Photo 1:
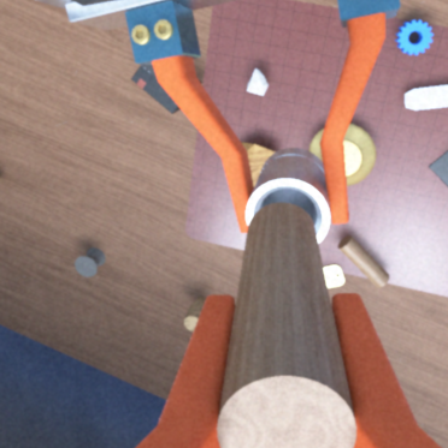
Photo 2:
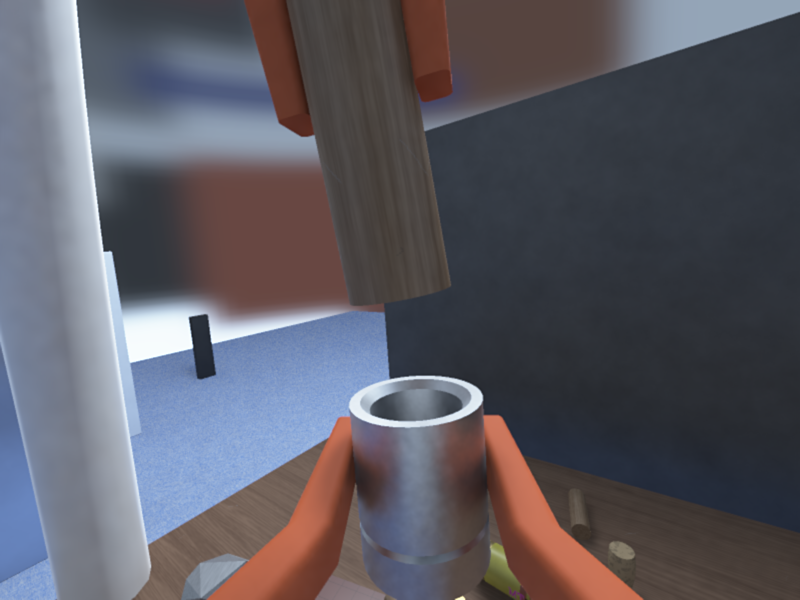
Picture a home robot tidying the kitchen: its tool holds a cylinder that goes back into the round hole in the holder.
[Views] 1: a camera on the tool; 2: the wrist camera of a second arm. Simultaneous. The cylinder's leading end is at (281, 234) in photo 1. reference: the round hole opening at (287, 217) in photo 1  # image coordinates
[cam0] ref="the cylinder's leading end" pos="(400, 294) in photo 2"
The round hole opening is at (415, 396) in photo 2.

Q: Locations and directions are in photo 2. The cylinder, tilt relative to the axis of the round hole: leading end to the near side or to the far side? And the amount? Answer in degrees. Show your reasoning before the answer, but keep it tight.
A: If it were straight, the cylinder would be seen about 86° from end-on
It's seen about 84° from end-on
Its back end leans 86 - 84 = 2° to the near side, so its leading end points to the far side
Answer: Far side, 2 deg

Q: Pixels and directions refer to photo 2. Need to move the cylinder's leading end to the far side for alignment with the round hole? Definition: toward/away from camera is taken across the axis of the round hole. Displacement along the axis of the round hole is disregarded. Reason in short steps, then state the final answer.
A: Photo 2: leading end at (400, 294), round hole at (415, 396)
Photo 1: leading end at (281, 234), round hole at (287, 217)
Let g be the gap along the axis, d the offset away from photo 2's camera, and s the offset to the right in photo 2
s ≈ -1.4 mm
In photo 2 it looks 17.6 mm out along the axis: 0.93 g + 0.36 d = 17.6
In photo 1 it looks 4.5 mm out along the axis: 0.46 g + 0.82 d + 0.33 s = 4.5
Solving: g = 21.2 mm, d = -5.8 mm
Answer: Yes

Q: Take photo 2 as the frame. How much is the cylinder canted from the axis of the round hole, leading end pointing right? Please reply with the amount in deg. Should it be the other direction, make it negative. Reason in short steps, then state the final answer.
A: Leading end at (400, 294)
30 mm back along its center line: (366, 117)
If it were straight, that would be at (387, 116)
The difference has a component of 20.4 px left
At about 5.99 px/mm, that's 20.4 / 5.99 = 3.4 mm
Its back end leans asin(3.4 / 30) = 7° that way, so its leading end points right
Answer: 7
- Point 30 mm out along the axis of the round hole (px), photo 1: (277, 273)
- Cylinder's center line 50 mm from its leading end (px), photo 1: (285, 387)
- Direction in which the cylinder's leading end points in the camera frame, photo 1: [0.03, -0.27, 0.96]
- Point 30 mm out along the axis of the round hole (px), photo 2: (404, 244)
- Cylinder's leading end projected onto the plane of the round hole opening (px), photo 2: (408, 409)
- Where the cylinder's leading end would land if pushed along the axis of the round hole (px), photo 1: (287, 200)

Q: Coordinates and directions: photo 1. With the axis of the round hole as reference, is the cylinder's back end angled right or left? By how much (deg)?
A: Right, 5 deg
